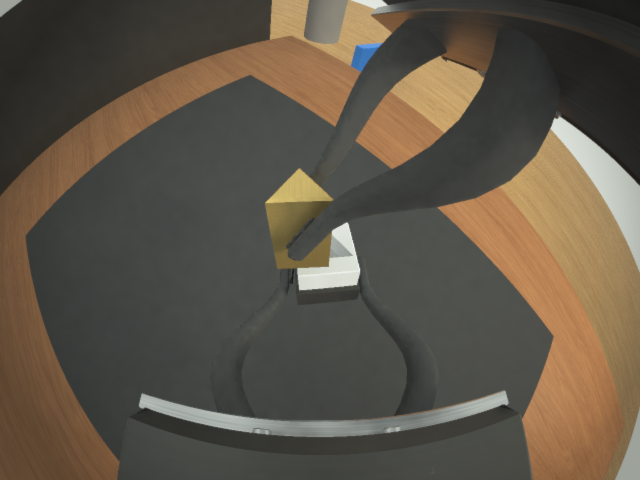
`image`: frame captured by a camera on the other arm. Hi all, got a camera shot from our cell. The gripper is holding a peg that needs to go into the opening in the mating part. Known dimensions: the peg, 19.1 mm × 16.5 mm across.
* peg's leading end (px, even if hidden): (302, 257)
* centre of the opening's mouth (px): (325, 246)
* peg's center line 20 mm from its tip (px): (300, 221)
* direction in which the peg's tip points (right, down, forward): [-0.02, 0.64, 0.77]
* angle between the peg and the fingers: 34.3°
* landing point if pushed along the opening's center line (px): (303, 266)
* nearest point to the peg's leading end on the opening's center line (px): (325, 236)
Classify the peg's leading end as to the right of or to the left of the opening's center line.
left
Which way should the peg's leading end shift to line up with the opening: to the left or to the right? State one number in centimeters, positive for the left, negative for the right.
-0.91
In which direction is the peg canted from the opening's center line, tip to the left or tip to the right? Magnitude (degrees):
left, 0.5°
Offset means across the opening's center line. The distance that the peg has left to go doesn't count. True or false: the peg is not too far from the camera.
True
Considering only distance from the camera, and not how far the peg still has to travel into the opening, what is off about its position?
It is too close to the camera
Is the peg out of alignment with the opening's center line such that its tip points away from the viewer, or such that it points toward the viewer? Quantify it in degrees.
away, 1.4°
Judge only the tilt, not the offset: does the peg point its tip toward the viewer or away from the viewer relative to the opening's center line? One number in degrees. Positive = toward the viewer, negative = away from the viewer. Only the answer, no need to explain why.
-1.4
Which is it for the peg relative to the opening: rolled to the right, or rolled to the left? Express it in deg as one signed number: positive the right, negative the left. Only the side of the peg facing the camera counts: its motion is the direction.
-2.6
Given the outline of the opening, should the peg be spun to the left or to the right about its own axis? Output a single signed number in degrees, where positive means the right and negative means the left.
2.6
